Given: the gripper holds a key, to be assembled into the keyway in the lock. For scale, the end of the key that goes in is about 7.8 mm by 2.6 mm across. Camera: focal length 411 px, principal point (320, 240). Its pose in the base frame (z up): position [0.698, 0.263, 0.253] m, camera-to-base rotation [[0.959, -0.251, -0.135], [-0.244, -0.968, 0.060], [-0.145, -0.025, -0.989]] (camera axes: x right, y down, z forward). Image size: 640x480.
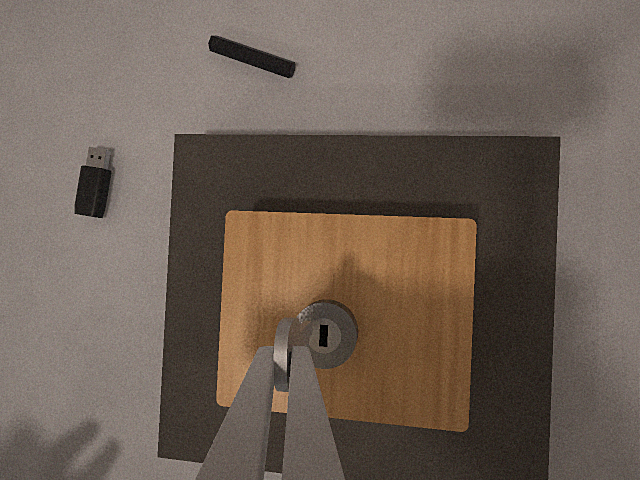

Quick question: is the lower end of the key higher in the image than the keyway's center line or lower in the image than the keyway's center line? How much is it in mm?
3.8 mm higher
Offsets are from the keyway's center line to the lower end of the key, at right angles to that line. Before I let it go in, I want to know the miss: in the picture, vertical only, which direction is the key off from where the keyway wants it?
Up
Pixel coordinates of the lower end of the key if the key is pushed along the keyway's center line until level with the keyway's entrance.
(312, 325)
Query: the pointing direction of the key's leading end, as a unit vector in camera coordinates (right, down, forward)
[0.14, 0.03, 0.99]
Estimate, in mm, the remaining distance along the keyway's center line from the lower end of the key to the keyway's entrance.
Unclear from nearly end-on: probably 0 to 17 mm. A side view would settle it.
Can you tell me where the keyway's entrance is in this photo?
(323, 335)
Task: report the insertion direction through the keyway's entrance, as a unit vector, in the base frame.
[0.00, 0.00, -1.00]
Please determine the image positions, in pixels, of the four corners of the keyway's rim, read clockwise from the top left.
(319, 324), (328, 325), (327, 347), (318, 346)
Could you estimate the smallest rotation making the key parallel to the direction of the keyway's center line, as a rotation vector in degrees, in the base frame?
[0, -1, 0]
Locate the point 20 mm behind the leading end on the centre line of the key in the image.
(298, 341)
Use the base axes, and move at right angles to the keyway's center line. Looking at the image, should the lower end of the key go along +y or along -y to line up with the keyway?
-y
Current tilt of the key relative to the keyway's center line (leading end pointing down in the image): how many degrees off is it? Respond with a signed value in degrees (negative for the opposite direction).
0
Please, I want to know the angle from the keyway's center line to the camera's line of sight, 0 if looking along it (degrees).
14
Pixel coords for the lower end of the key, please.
(308, 329)
